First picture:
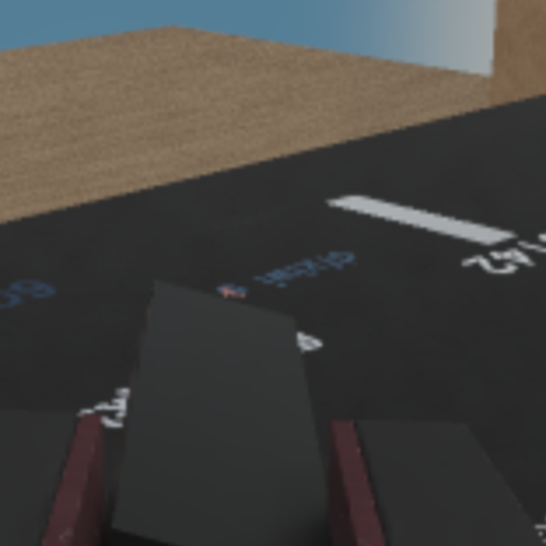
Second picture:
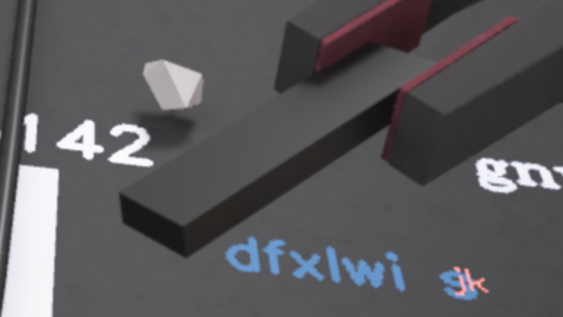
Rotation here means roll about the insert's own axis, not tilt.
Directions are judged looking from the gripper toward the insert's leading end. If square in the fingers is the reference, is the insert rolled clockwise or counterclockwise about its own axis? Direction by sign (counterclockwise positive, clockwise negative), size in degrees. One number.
-14.3
